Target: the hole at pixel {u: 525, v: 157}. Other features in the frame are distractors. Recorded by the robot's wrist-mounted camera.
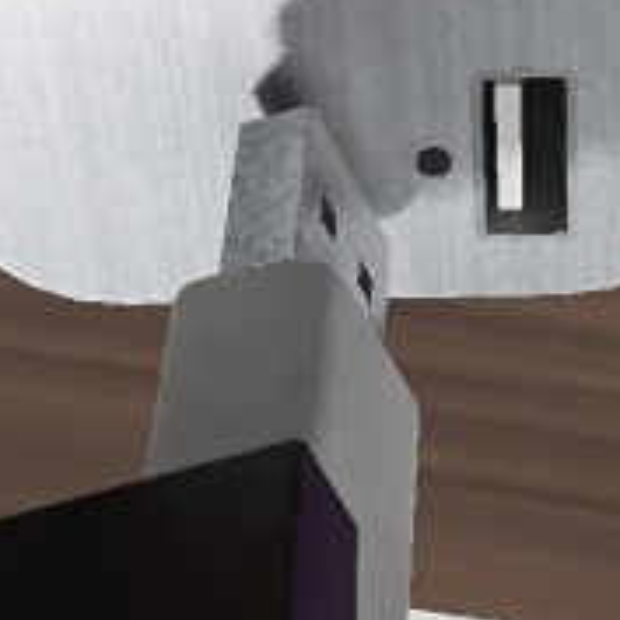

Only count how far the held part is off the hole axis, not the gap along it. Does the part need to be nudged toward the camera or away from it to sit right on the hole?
Toward it
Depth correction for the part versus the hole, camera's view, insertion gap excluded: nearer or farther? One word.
nearer
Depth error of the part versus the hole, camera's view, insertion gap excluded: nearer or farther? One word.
farther
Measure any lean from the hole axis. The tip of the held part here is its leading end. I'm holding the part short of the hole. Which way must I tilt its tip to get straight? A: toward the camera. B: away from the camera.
B
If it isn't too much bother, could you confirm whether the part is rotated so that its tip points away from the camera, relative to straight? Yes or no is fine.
No
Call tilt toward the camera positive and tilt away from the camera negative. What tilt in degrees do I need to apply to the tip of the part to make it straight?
-2°
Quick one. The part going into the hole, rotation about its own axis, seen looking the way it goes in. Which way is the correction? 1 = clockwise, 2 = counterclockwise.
1
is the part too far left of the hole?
yes
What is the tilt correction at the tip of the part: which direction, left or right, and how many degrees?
Left, 2°
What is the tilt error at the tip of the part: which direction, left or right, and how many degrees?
Right, 2°
